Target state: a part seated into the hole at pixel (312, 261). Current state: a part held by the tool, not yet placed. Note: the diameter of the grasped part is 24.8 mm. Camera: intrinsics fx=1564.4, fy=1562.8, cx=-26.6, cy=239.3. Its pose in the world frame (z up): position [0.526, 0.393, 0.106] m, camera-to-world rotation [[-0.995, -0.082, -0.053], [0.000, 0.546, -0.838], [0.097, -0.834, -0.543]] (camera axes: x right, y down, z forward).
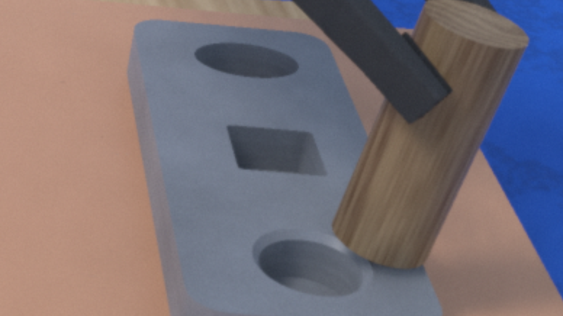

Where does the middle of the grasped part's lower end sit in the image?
(379, 239)
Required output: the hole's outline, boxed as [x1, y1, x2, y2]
[260, 233, 364, 291]
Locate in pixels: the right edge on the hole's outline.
(364, 275)
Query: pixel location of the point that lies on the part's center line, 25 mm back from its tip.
(417, 154)
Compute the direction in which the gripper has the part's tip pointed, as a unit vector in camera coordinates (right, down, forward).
[-0.23, 0.82, 0.52]
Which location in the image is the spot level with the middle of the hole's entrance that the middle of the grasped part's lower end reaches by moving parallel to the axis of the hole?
(376, 248)
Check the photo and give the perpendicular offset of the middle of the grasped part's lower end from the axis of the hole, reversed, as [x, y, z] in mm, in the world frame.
[18.0, 8.4, 0.0]
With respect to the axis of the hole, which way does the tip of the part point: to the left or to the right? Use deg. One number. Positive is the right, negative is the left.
-7
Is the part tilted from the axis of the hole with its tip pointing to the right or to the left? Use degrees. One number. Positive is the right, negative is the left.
-7
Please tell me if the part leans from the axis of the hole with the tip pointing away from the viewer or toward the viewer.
toward
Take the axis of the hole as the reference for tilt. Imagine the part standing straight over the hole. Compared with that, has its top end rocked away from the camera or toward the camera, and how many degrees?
Away from the camera, 3 degrees.
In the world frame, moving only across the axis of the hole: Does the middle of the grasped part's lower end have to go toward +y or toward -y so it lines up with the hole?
+y
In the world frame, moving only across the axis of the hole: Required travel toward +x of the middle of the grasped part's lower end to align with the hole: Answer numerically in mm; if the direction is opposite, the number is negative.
18.0
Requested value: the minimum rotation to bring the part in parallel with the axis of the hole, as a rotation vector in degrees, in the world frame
[-1, 8, 0]
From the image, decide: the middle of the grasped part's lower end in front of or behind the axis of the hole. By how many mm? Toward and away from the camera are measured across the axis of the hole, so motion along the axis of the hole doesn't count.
13.8 mm behind
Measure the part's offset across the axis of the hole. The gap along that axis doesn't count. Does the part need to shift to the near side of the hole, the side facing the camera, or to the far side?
near
